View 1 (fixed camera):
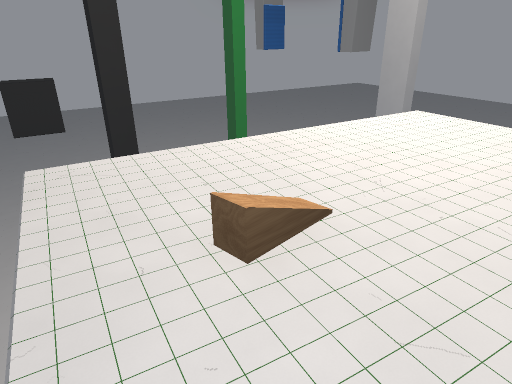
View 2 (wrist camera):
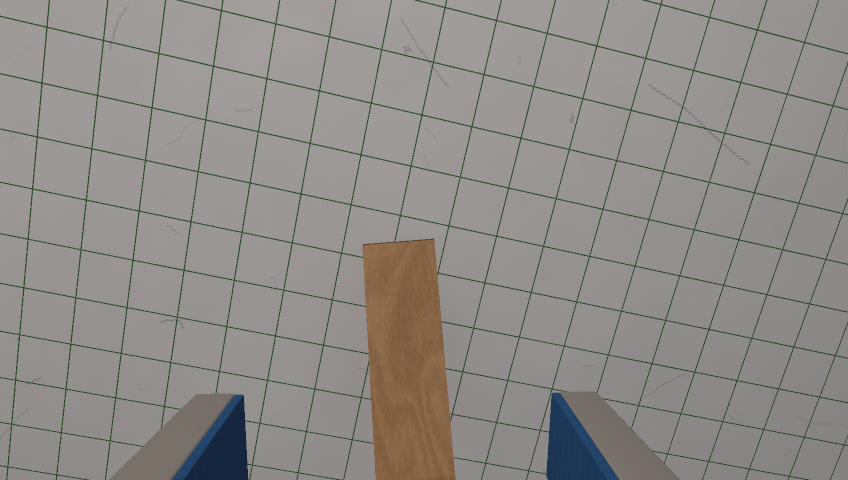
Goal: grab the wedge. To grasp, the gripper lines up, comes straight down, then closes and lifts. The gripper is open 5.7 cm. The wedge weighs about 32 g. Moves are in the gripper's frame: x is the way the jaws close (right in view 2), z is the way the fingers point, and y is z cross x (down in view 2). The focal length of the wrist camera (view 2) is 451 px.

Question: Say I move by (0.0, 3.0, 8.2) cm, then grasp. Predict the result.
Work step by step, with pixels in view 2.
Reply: Open fingertips: (326, 380) and (476, 379)
Their height above the table: 3.0 cm
Way in: clear.
Between the pads: nothing. They close 0.5 cm short of it.
Answer: The fingers miss it, and close on air.
